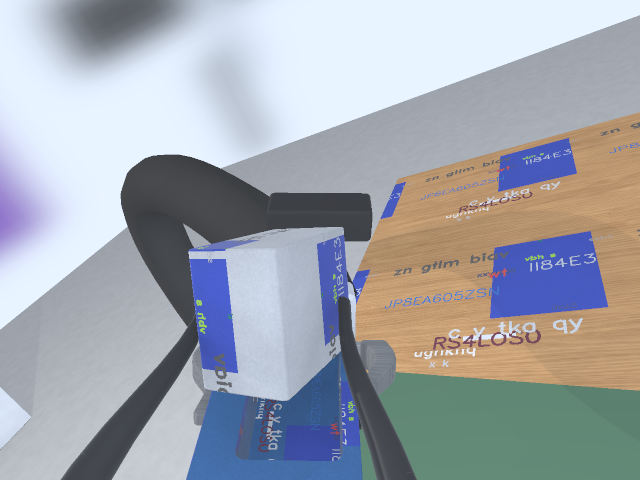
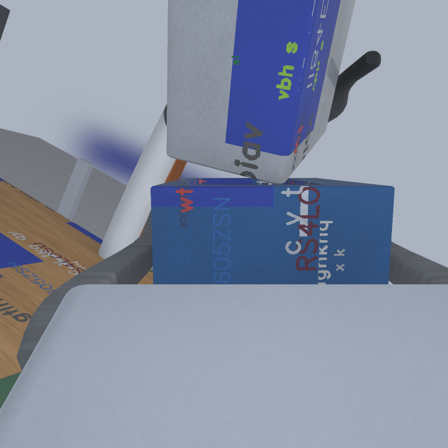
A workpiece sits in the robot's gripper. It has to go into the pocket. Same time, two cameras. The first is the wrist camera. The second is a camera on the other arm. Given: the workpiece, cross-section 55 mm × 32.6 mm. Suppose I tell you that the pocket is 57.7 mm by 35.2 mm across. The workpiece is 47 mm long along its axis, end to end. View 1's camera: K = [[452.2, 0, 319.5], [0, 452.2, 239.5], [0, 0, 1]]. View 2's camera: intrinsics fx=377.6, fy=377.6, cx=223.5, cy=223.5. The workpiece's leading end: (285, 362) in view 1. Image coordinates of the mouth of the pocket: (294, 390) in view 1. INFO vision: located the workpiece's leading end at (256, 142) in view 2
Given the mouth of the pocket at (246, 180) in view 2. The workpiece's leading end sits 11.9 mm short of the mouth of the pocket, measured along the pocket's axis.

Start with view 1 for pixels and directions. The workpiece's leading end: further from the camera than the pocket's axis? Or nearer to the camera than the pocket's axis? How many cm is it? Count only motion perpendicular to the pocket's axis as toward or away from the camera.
Further, 0.26 cm
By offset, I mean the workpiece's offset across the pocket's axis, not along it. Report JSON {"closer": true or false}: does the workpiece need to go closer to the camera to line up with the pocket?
{"closer": true}
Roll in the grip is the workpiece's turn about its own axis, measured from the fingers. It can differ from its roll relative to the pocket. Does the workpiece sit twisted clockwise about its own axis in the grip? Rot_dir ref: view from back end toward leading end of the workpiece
Yes
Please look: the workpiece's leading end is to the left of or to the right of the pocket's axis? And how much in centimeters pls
Left, 0.28 cm
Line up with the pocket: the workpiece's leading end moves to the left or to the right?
Right
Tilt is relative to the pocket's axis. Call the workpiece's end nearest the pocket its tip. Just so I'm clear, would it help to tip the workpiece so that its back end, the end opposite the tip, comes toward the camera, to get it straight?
Yes
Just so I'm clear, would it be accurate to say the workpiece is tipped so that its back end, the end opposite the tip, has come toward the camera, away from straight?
No
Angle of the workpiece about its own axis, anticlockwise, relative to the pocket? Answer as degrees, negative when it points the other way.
-23
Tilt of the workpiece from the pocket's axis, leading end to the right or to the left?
Right
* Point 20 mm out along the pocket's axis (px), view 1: (292, 350)
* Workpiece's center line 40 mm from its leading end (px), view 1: (275, 255)
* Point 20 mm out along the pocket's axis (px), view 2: (246, 115)
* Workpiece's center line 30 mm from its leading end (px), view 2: (271, 33)
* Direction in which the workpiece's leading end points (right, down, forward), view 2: [-0.09, 0.86, 0.51]
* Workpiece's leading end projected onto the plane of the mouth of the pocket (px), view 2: (256, 181)
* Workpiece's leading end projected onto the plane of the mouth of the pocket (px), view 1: (286, 385)
